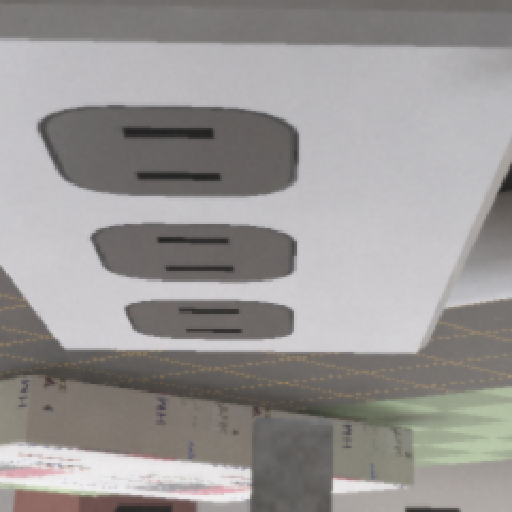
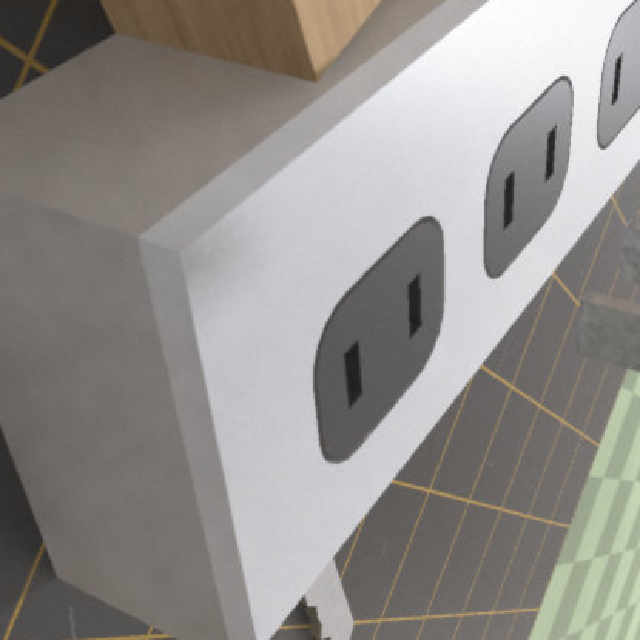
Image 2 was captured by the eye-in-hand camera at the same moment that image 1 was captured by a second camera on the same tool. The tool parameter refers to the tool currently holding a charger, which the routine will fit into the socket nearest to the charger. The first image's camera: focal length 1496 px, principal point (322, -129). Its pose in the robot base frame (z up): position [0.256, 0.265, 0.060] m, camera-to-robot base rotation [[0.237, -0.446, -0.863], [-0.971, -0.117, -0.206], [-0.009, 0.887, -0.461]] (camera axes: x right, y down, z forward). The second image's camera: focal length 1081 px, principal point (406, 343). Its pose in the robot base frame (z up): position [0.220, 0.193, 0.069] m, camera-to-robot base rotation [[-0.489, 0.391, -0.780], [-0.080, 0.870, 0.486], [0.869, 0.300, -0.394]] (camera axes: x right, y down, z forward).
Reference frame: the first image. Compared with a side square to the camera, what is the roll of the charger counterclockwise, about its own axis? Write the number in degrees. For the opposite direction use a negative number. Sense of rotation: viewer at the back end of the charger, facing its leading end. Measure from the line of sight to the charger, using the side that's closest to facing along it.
0
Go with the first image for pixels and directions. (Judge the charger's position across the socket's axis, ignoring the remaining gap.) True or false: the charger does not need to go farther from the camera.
True
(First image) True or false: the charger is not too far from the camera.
False
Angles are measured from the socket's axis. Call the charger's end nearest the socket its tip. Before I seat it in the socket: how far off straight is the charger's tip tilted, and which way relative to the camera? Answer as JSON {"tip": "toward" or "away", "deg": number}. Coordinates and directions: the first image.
{"tip": "toward", "deg": 3}
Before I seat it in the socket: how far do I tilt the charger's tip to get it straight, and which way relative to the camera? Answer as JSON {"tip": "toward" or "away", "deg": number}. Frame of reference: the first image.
{"tip": "away", "deg": 3}
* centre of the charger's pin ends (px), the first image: (292, 425)
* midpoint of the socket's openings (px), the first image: (173, 155)
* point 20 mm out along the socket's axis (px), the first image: (159, 401)
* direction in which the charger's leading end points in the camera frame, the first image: [0.02, -0.91, 0.41]
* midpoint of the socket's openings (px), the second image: (385, 339)
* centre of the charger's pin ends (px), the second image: (602, 283)
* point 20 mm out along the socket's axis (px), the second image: (561, 400)
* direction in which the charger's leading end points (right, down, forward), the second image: [-0.90, -0.27, 0.35]
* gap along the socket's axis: 20.9 mm
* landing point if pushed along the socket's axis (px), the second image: (410, 226)
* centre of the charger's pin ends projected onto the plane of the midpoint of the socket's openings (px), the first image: (297, 176)
